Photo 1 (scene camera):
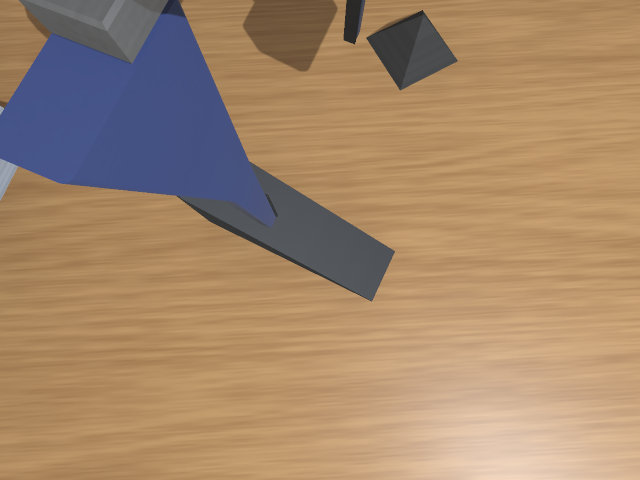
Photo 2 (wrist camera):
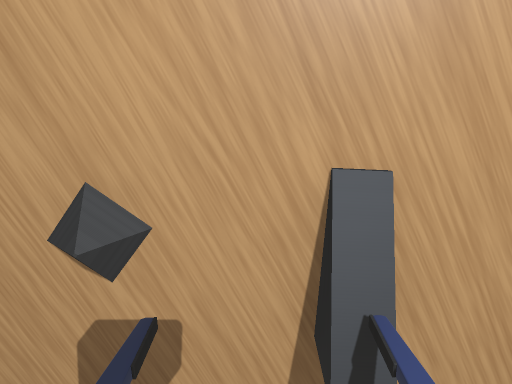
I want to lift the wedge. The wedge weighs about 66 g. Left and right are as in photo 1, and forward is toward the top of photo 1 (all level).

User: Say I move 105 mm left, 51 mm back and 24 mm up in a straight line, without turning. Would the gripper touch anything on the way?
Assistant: No
